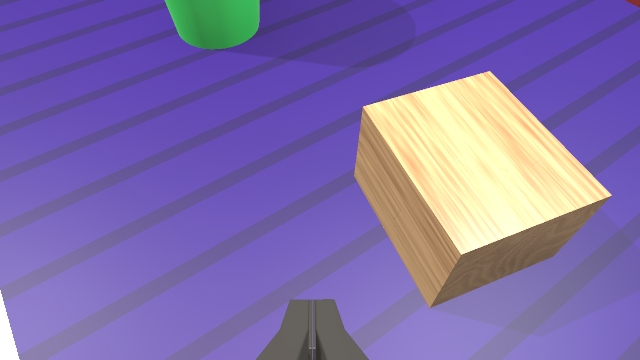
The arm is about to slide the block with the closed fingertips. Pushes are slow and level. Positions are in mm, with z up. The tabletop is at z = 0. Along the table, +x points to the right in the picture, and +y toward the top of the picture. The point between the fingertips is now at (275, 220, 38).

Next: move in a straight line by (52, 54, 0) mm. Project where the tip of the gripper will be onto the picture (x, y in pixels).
(446, 186)

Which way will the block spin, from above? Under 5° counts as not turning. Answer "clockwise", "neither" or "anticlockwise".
neither

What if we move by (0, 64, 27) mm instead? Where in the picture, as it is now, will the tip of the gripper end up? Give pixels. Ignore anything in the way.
(314, 114)

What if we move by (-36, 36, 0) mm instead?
(215, 221)

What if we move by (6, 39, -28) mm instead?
(327, 251)

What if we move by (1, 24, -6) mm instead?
(315, 259)

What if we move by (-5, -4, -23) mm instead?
(299, 355)

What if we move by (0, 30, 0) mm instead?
(313, 238)
